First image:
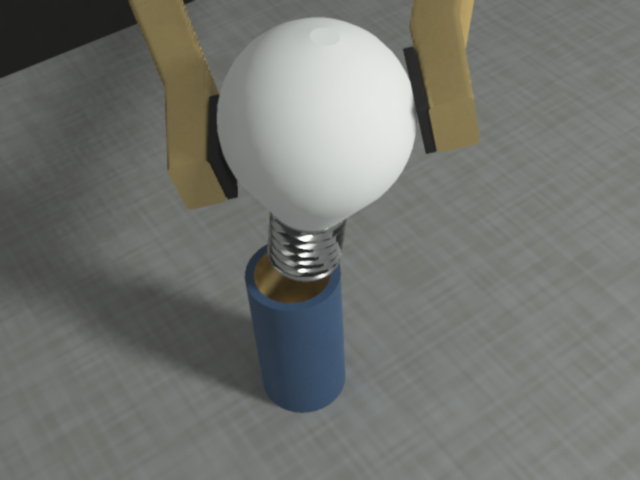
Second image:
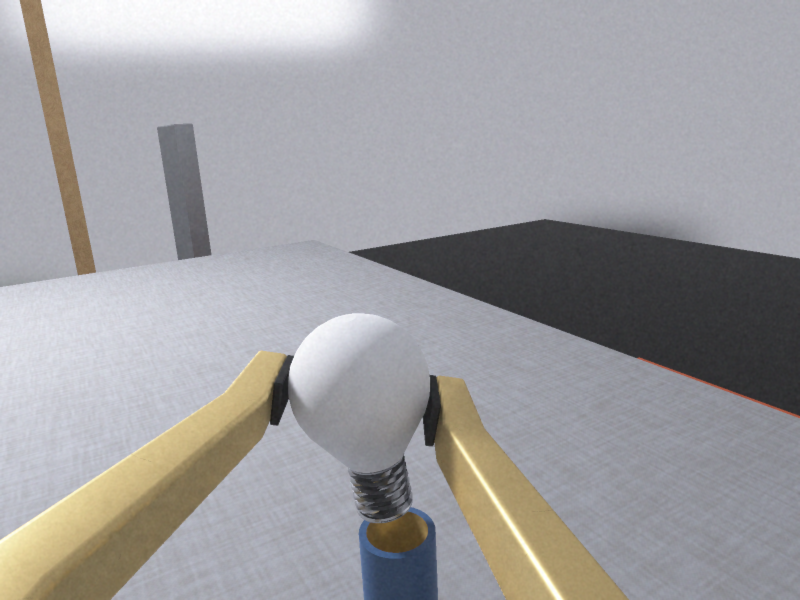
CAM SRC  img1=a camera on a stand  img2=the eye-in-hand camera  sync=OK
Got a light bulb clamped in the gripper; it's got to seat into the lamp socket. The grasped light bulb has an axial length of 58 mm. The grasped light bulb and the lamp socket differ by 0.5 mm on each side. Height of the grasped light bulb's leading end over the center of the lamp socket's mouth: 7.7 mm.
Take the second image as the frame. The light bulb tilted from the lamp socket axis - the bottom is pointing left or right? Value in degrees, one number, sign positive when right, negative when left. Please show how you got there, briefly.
Bottom at (385, 505)
50 mm back along its center line: (351, 347)
If it were straight, that would be at (374, 344)
The difference has a component of 23.2 px left
At about 3.76 px/mm, that's 23.2 / 3.76 = 6.2 mm
Its upper end leans asin(6.2 / 50) = 7° that way, so its bottom points right
=> 7
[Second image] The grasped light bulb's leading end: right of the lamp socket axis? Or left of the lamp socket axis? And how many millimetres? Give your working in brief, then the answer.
Bottom at (385, 505), lamp socket at (397, 530)
Gap along the axis ≈ 7.7 mm
Pushed straight in, it lands at (386, 527)
Its miss has a component of 10.3 px left
Scale that way ≈ 3.41 px/mm
Offset = 10.3 / 3.41 = 3.0 mm
=> 3.0 mm left
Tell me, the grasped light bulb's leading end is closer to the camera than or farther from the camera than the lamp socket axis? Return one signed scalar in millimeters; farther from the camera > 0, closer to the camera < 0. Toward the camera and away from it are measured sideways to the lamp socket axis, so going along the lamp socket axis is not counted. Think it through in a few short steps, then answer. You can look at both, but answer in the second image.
The second image: bottom at (385, 505), lamp socket at (397, 530)
The first image: bottom at (304, 255), lamp socket at (292, 272)
Let g be the gap along the axis, d the offset away from the second image's camera, and s the offset to the right in the second image
s ≈ -3.0 mm
In the second image it looks 7.0 mm out along the axis: 0.78 g + 0.63 d + 0.01 s = 7.0
In the first image it looks 3.7 mm out along the axis: 0.64 g - 0.76 d - 0.01 s = 3.7
Solving: g = 7.7 mm, d = 1.6 mm
=> 1.6
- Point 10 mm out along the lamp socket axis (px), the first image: (289, 244)
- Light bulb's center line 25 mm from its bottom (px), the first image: (311, 173)
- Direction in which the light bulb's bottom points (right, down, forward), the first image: [-0.08, 0.67, 0.74]
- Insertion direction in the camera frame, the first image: [0.04, 0.66, 0.75]
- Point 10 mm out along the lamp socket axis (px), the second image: (395, 501)
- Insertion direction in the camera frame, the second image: [0.05, 0.96, 0.28]
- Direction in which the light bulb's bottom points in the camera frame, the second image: [0.17, 0.94, 0.28]
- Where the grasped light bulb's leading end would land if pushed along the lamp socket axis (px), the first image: (306, 276)
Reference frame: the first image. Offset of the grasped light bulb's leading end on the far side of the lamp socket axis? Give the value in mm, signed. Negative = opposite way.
-1.6
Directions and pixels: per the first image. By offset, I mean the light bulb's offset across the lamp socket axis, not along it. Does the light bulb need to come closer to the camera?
No.
